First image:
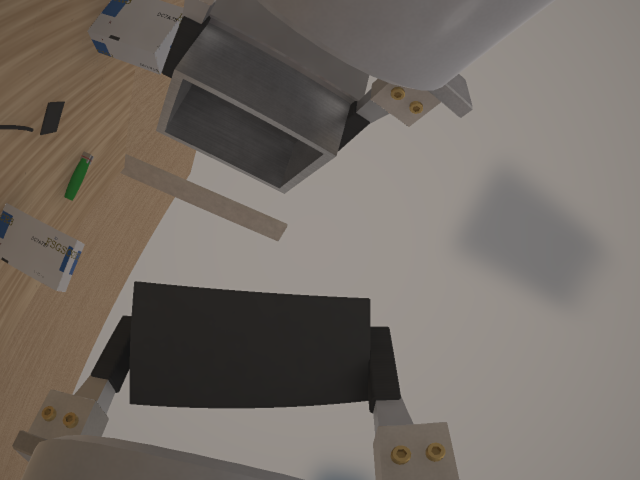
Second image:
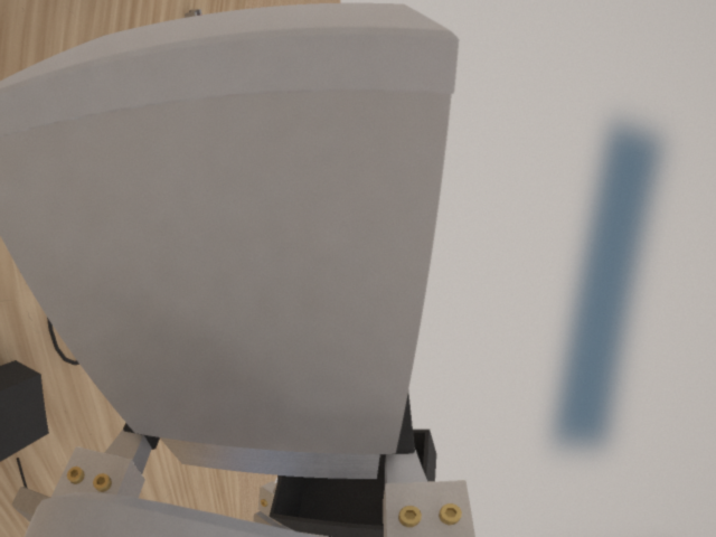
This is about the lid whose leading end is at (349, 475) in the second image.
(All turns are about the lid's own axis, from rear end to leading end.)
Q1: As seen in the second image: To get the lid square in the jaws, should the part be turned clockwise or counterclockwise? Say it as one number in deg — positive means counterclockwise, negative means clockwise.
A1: -24
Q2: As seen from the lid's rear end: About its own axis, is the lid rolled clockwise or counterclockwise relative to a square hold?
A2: Clockwise
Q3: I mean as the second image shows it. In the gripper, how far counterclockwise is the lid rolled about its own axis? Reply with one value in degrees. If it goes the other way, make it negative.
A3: 24
